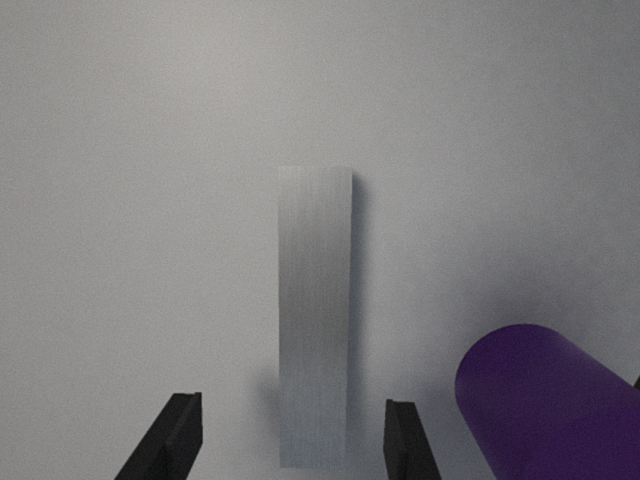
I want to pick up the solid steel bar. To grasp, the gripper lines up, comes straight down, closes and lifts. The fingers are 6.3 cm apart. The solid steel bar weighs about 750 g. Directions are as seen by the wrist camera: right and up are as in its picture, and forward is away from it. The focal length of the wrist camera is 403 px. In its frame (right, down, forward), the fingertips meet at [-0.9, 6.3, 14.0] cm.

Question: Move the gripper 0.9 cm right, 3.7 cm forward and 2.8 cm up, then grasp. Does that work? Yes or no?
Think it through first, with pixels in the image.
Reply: Open fingertips: [247, 315] and [391, 320]
Their height above the table: 1.4 cm
Way in: clear.
The fingers overlap it by 1.1 cm from their tips.
Width at the pads: 2.8 cm
Once gripped, the pads press on it head-on.
Weight: about 750 g
Center of mass: [314, 316], 0.1 cm horizontally from the middle of where it's gripped
The pads can hold that.
Answer: Yes

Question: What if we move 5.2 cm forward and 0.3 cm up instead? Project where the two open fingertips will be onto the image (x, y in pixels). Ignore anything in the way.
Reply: [234, 362] and [366, 367]

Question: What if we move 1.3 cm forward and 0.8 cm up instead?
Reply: [213, 380] and [378, 386]

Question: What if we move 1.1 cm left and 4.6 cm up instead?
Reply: [170, 285] and [351, 290]

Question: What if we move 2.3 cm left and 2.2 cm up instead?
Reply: [136, 354] and [317, 360]
